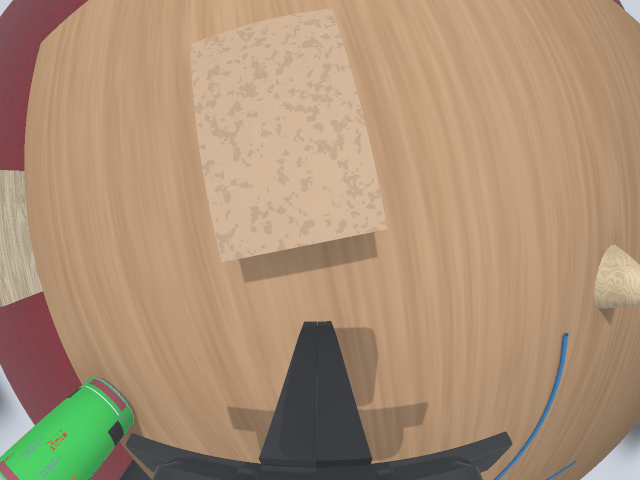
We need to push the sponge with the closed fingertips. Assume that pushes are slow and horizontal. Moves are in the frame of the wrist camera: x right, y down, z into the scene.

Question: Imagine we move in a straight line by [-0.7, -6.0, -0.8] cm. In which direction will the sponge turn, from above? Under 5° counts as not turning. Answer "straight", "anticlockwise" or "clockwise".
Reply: straight
